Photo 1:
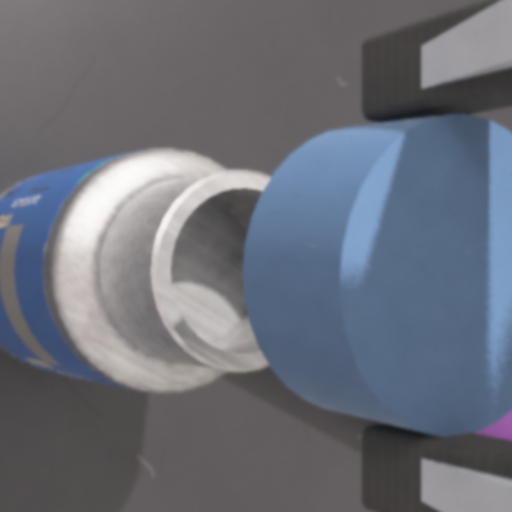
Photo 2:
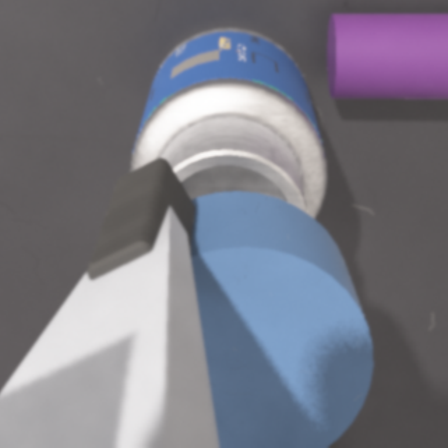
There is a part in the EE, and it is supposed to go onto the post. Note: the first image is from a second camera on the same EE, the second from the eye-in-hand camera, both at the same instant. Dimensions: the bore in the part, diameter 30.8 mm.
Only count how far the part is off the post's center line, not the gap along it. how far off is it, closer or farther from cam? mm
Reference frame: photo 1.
farther, 1.4 mm
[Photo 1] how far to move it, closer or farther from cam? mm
closer, 1.4 mm
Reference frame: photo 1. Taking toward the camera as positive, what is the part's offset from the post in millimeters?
-1.4 mm
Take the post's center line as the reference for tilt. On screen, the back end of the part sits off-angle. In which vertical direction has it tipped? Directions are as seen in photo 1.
Down
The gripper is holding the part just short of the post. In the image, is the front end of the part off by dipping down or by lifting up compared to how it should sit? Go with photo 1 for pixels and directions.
up
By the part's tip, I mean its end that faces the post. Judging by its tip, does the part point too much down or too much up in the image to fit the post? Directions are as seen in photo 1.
up
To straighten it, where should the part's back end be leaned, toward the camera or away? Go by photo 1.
It should be leaned toward the camera.
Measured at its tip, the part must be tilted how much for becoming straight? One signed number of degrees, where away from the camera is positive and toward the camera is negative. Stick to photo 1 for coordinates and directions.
+2°
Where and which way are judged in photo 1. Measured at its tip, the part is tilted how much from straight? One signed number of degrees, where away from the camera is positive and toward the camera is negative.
-2°
